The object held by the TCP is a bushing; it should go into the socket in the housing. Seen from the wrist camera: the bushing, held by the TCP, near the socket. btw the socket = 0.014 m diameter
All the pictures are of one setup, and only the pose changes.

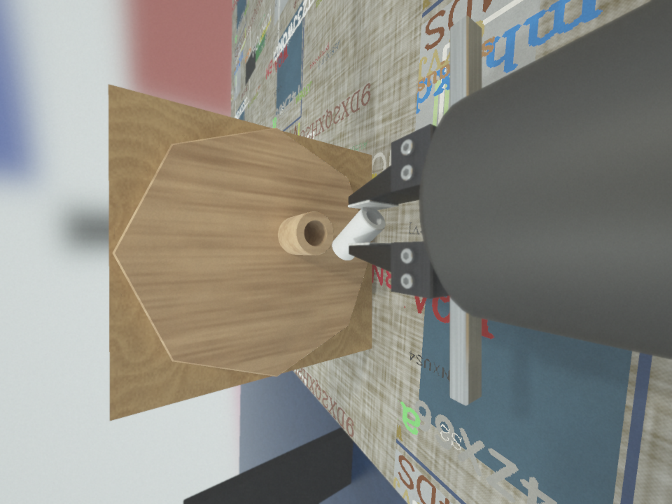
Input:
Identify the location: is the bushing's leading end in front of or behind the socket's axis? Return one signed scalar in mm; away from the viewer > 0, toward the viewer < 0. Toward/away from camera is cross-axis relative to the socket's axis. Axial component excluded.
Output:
9.8
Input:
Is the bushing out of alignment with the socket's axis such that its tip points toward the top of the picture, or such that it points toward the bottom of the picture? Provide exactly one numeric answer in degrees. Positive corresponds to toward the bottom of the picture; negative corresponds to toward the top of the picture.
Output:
32
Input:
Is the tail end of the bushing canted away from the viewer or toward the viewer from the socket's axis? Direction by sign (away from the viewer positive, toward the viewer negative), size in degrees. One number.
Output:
5
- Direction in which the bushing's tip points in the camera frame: [-0.50, 0.53, 0.69]

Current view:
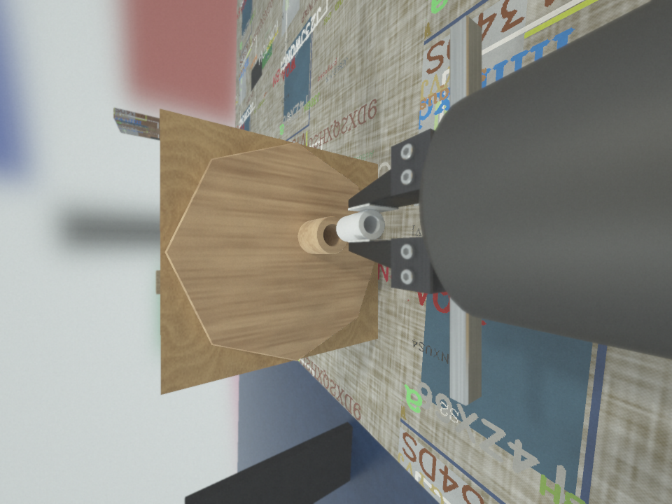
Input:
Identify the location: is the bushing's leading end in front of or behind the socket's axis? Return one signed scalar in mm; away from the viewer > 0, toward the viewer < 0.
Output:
-3.9
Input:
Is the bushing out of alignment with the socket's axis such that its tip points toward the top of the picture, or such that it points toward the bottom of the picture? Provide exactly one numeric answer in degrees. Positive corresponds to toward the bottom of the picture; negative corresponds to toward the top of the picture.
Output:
1
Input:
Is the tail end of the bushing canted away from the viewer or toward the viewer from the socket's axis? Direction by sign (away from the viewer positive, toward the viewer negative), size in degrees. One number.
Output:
-13
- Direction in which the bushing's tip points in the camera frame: [-0.36, -0.01, 0.93]
